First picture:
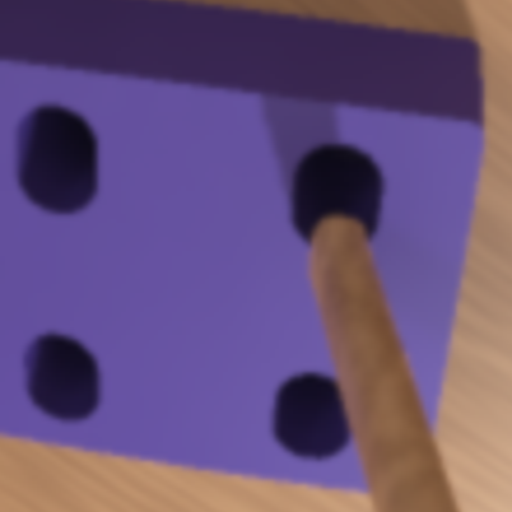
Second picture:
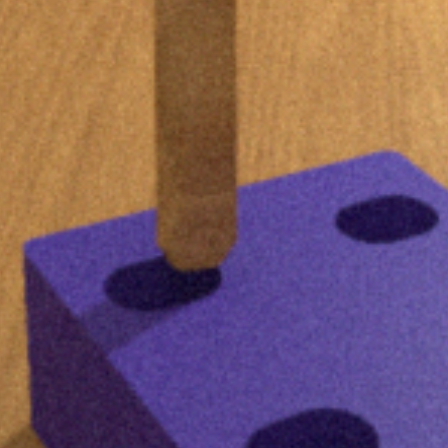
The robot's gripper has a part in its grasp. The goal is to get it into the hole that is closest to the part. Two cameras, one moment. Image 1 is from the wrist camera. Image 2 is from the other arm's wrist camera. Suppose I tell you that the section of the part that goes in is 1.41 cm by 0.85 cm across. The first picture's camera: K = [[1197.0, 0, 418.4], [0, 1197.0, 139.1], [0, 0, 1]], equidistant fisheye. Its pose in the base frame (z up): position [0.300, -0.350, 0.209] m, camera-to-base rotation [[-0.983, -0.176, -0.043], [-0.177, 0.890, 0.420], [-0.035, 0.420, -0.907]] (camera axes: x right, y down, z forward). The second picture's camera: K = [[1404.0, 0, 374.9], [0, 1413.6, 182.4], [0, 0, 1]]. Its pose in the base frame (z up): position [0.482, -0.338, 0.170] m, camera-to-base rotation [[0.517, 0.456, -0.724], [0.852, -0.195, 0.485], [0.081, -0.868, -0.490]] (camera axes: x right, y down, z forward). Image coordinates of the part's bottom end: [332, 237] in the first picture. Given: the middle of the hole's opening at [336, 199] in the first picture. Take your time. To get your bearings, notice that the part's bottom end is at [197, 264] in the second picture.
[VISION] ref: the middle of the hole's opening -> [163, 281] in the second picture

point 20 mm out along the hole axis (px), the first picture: [323, 263]
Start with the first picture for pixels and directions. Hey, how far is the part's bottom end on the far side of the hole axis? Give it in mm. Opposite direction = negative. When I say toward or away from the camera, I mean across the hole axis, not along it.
6.2
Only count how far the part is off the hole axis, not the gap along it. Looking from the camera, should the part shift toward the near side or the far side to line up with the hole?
Near side
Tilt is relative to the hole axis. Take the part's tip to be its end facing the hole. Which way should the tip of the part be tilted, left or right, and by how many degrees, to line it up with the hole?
Right, 17.6 degrees
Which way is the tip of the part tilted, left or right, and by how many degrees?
Left, 17.6 degrees
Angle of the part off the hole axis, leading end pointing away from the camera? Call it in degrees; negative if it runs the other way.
-6.4
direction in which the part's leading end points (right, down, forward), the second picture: [-0.02, 0.98, 0.19]
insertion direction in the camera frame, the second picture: [-0.08, 0.87, 0.49]
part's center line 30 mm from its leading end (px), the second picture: [196, 85]
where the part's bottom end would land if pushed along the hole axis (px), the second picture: [197, 272]
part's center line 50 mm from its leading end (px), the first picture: [403, 470]
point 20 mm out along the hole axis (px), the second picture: [164, 175]
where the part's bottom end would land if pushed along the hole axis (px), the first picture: [332, 232]
